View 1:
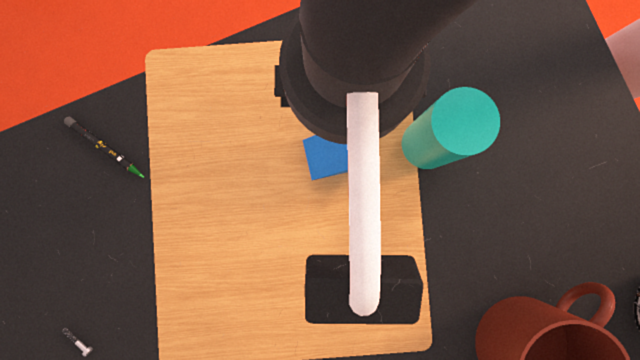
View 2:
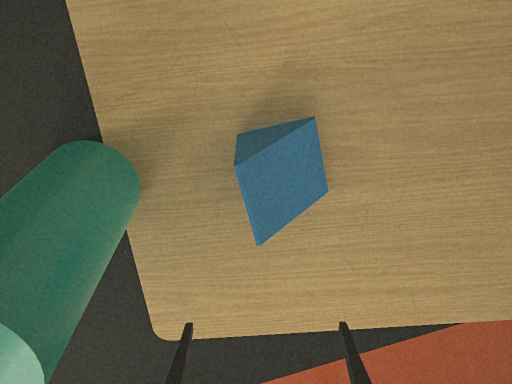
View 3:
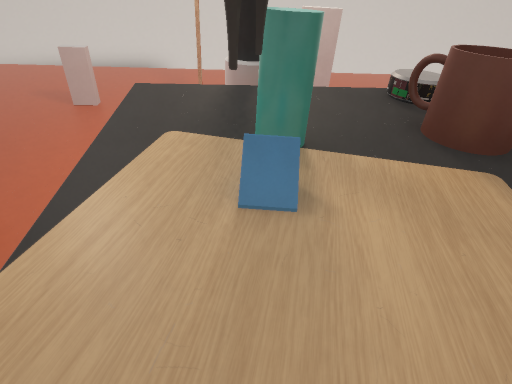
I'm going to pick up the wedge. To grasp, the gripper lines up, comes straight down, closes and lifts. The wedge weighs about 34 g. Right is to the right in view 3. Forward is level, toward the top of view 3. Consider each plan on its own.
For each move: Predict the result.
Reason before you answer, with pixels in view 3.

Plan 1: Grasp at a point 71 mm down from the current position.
Open fingertips: (232, 175) and (253, 145)
Their height above the table: 20 mm
Way in: clear.
The fingers overlap it by 20 mm from their tips.
They only catch its edge, so the first finger pushes it aside.
Answer: A finger catches its edge, and pushes it aside.

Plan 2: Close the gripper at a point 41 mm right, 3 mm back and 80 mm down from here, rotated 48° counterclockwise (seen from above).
Open fingertips: (275, 159) and (317, 189)
Their height above the table: 11 mm
Way in: clear.
The fingers overlap it by 29 mm from their tips.
They meet a corner or a slope.
That's too steep for friction to hold.
Answer: It slips out as the fingers close.
